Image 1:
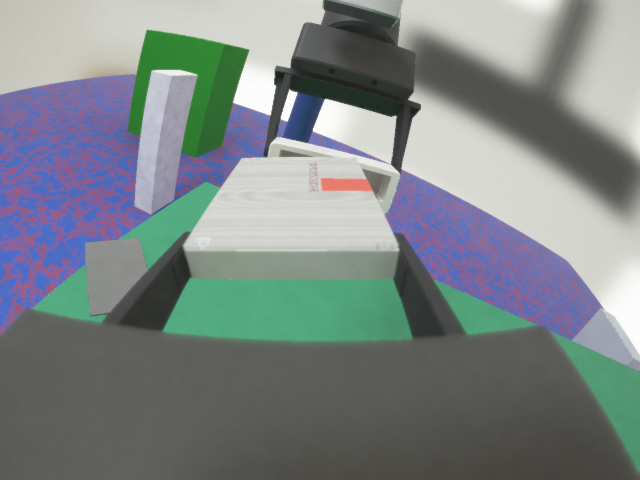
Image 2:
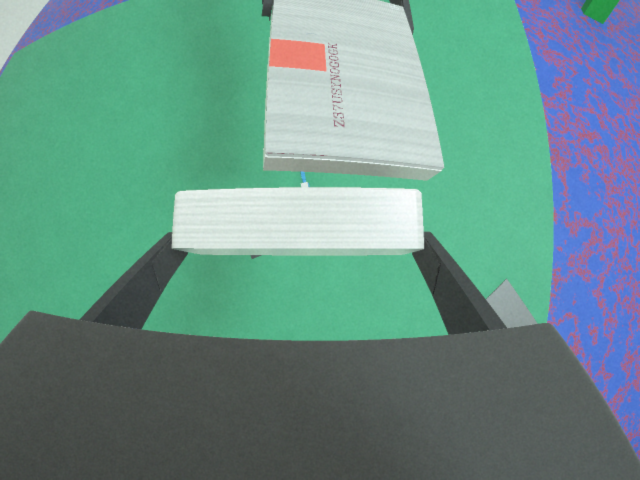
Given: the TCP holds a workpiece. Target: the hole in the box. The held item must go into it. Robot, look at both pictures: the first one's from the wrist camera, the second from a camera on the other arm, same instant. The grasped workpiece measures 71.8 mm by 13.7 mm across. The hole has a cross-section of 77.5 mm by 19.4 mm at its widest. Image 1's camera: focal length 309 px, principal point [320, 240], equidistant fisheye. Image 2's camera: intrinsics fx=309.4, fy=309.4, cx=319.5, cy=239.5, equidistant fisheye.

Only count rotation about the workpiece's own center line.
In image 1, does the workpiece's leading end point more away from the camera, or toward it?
Away
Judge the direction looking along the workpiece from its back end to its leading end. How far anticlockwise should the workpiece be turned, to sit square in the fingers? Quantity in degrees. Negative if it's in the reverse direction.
0
